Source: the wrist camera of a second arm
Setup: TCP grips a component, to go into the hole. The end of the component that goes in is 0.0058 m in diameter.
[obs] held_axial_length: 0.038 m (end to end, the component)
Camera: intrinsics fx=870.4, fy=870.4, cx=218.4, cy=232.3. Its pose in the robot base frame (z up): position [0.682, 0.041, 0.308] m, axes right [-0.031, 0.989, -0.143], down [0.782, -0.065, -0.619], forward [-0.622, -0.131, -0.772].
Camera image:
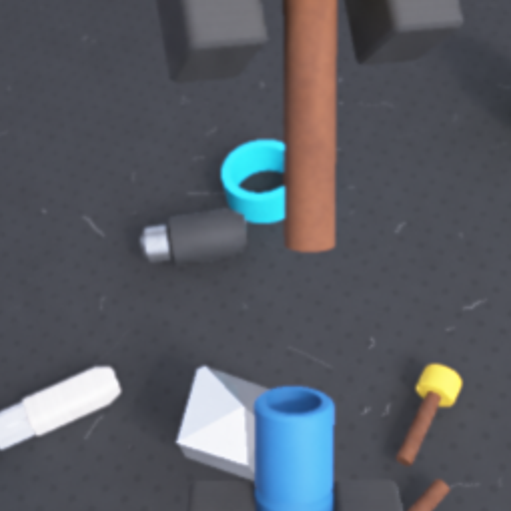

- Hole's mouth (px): (293, 401)
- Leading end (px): (309, 245)
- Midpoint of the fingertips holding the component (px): (315, 54)
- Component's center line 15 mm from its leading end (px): (309, 114)
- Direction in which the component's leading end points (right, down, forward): [0.02, 0.97, 0.23]
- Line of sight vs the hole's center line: 65.6 degrees
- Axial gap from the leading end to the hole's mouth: 19.5 mm
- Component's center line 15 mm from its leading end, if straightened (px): (309, 114)
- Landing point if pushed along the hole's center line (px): (308, 402)
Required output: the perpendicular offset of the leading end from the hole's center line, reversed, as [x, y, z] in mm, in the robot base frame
[-0.1, -1.8, 0.1]
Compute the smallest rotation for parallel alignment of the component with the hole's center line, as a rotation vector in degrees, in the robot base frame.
[0, 0, 0]
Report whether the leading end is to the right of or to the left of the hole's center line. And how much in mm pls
1.8 mm right
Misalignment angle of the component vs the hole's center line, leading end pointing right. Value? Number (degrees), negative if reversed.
0.0
